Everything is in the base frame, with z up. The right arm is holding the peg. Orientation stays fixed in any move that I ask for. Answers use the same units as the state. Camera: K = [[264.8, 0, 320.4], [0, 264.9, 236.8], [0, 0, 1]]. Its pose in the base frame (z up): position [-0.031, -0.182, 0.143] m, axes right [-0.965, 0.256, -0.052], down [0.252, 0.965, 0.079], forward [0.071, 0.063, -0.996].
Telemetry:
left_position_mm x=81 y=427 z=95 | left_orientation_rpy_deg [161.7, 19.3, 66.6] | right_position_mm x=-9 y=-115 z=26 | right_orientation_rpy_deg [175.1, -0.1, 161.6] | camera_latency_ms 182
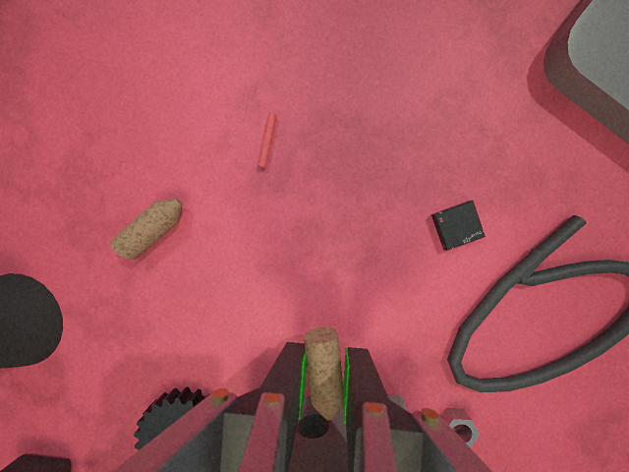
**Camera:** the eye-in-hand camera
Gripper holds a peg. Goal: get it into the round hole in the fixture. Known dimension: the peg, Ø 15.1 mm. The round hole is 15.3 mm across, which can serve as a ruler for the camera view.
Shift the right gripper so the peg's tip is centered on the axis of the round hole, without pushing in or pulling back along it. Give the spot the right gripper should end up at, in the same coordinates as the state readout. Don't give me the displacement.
x=-1 y=-117 z=20
